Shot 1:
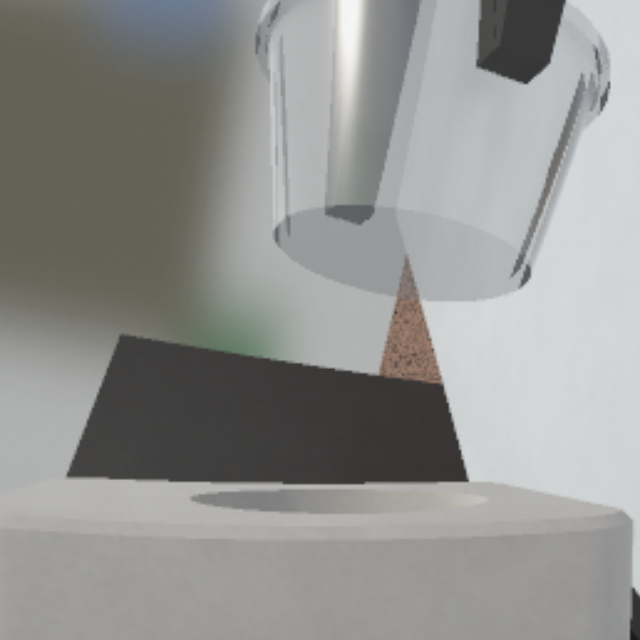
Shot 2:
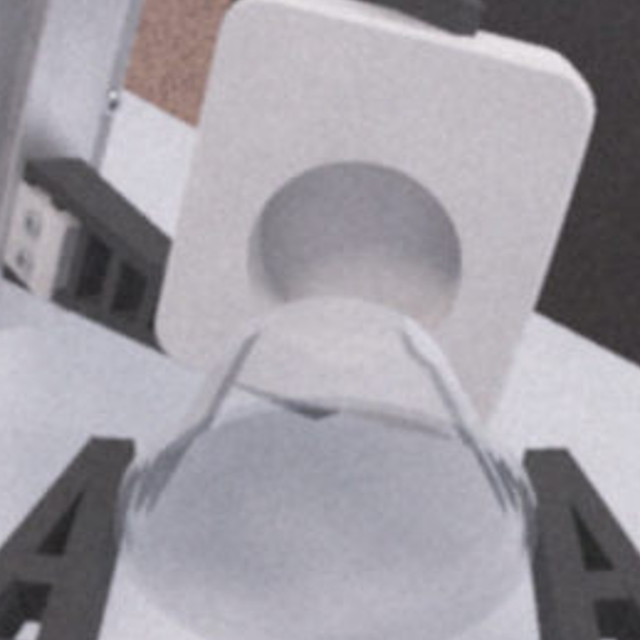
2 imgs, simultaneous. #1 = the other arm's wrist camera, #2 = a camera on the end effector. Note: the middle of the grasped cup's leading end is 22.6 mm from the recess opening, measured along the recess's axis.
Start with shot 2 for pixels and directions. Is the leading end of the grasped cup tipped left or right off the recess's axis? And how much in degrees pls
8.3° left
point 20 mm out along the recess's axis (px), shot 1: [340, 283]
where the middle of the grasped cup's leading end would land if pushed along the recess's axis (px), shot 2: [352, 311]
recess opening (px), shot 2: [353, 265]
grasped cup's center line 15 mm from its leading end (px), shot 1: [424, 120]

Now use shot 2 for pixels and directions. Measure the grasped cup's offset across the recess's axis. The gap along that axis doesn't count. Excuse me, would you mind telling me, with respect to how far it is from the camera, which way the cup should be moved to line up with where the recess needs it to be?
Nearer the camera

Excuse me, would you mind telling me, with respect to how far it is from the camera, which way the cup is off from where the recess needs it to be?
Too far from the camera
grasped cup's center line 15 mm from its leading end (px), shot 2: [327, 496]
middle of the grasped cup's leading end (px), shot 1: [401, 258]
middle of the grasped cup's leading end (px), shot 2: [331, 392]
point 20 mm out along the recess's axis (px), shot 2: [335, 330]
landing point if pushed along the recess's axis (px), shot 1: [401, 497]

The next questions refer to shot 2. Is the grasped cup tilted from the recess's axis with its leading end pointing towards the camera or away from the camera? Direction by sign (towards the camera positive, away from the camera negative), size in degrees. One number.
11.9

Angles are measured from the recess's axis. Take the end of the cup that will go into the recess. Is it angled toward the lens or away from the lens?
Toward the lens
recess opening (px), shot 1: [338, 499]

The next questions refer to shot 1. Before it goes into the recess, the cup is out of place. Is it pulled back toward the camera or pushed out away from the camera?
Pushed out

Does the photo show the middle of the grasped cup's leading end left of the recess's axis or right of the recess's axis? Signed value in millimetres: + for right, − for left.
5.7

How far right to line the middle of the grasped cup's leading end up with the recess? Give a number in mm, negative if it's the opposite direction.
-5.7
